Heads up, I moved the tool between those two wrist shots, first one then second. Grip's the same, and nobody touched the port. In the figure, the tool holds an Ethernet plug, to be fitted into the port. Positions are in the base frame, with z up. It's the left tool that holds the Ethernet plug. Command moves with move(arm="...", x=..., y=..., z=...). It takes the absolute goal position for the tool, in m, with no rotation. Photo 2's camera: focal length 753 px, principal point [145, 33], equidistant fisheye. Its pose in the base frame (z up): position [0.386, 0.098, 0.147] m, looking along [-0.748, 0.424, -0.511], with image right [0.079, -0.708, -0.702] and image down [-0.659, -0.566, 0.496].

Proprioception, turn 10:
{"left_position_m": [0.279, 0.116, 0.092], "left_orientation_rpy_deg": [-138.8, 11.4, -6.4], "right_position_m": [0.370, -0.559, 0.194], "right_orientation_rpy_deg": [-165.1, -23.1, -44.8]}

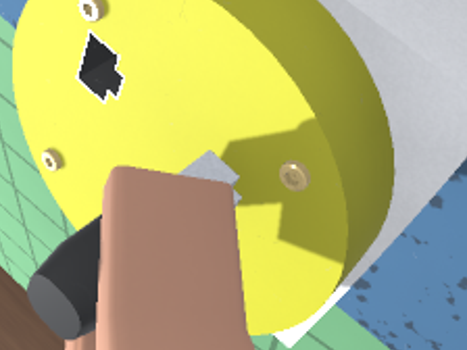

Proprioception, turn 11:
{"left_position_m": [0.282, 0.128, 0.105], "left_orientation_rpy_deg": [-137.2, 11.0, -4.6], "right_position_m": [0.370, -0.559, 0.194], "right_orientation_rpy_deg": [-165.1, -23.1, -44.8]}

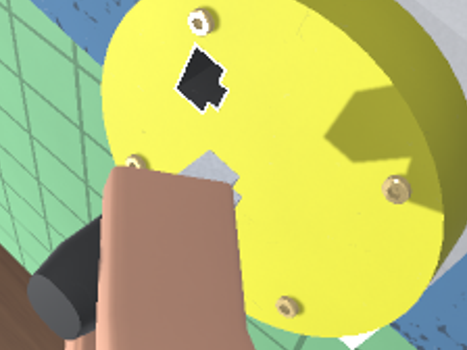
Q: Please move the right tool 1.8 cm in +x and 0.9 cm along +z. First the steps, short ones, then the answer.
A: Now at [0.370, -0.559, 0.194]
Move by [0.018, 0.000, 0.009]
x: 0.370 + 0.018 = 0.388
y: -0.559 + 0.000 = -0.559
z: 0.194 + 0.009 = 0.203
Answer: move(arm="right", x=0.388, y=-0.559, z=0.203)

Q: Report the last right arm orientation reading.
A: [-165.1, -23.1, -44.8]

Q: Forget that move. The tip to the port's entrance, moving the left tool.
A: move(arm="left", x=0.281, y=0.145, z=0.090)
